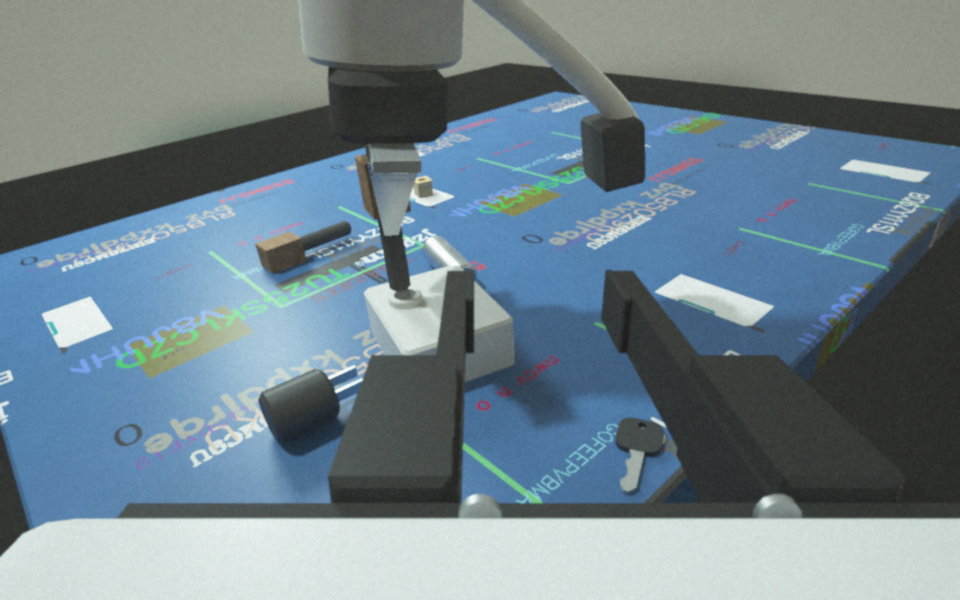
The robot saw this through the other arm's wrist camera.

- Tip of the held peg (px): (400, 288)
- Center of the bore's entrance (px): (404, 294)
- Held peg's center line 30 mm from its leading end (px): (392, 239)
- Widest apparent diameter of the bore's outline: 22 px
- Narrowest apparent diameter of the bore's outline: 11 px
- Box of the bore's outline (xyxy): [393, 288, 415, 299]
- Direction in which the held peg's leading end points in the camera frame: [0.09, 0.87, 0.48]
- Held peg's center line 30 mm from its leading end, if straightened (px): (393, 240)
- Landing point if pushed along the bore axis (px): (401, 295)
